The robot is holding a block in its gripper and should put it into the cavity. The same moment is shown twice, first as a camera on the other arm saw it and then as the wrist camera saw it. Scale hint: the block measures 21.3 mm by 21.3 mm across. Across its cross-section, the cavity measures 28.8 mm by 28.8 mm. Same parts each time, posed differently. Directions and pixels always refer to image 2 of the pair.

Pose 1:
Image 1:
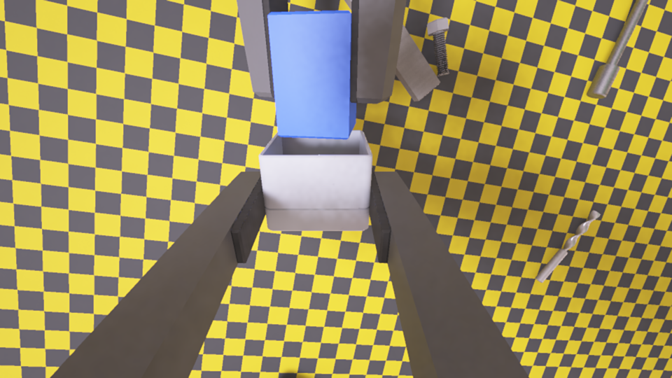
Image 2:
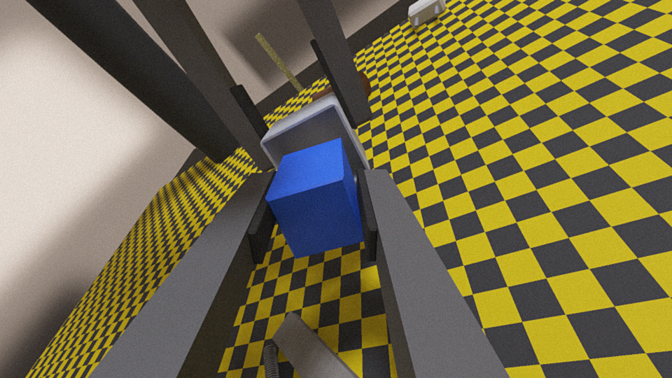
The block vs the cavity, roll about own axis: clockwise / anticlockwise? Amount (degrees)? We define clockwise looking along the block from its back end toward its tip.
9 degrees clockwise
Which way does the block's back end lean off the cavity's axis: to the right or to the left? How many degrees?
0 degrees
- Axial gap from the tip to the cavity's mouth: 2 mm

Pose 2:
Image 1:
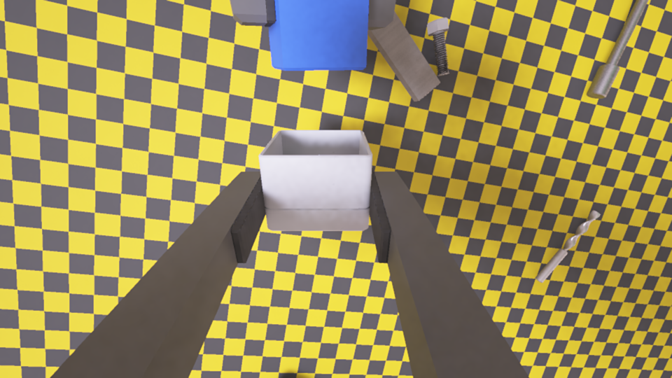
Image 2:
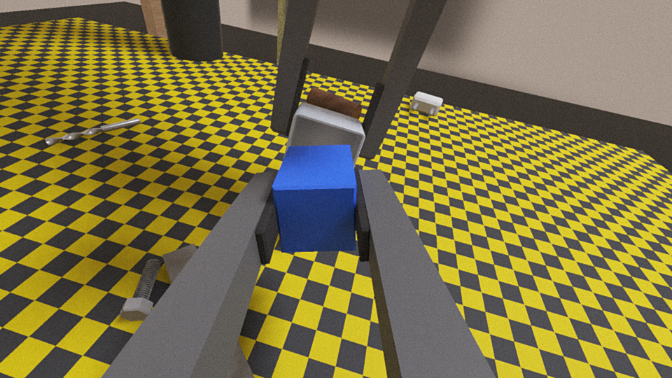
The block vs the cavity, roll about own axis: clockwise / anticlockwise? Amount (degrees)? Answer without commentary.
19 degrees anticlockwise
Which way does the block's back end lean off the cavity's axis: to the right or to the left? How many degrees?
0 degrees
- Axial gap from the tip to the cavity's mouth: 21 mm

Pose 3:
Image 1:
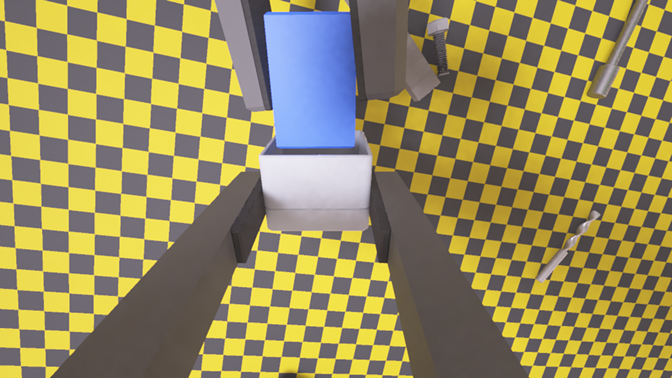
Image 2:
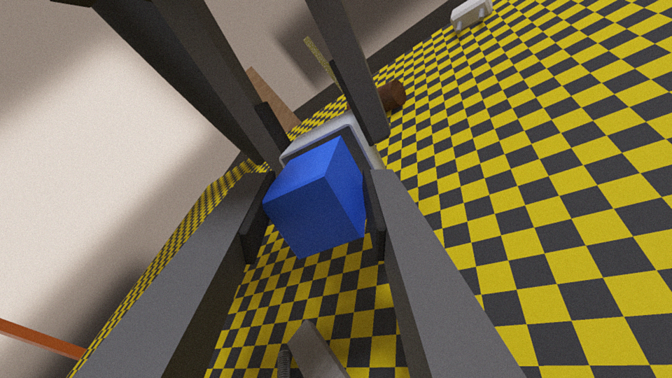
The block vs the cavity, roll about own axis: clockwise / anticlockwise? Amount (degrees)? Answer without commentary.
0 degrees
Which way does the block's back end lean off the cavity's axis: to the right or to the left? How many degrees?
0 degrees
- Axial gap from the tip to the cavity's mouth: 1 mm
